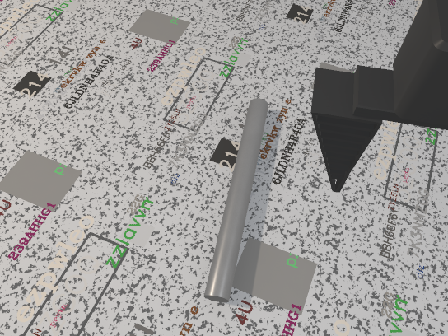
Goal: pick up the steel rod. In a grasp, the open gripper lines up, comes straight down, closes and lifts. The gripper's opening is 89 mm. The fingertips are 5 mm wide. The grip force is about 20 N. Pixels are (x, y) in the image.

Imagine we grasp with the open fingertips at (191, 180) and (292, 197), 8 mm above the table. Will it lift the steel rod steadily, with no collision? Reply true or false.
true
